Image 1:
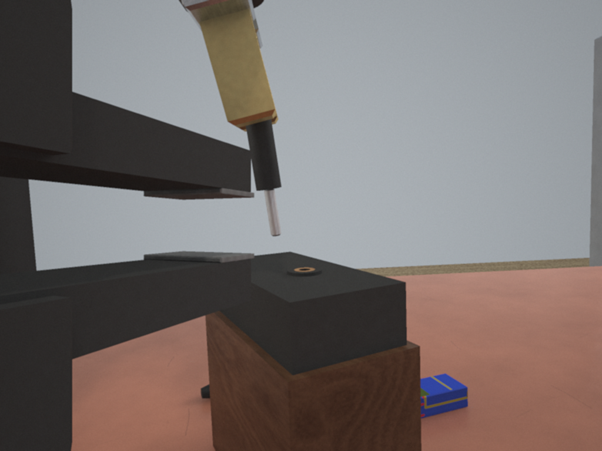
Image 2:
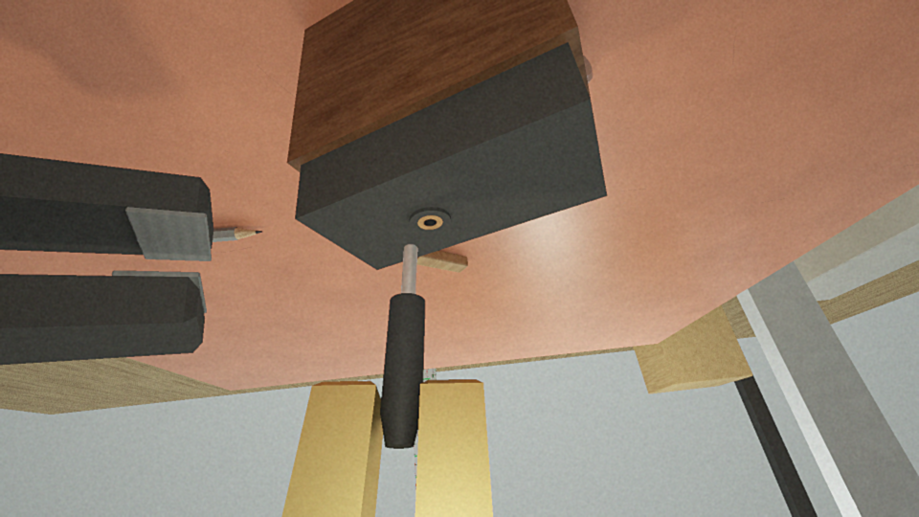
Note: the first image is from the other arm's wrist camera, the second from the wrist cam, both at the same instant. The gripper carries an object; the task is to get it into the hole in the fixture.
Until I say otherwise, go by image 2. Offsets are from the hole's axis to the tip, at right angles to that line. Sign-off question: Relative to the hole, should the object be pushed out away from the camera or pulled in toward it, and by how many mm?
Out away from the camera, 10.3 mm
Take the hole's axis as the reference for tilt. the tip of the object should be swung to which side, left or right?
left
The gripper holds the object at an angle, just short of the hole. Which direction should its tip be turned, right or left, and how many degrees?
Left, 5 degrees
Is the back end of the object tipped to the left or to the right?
left
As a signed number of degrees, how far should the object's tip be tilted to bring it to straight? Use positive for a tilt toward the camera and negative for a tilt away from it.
+6°
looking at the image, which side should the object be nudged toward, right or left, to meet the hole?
right
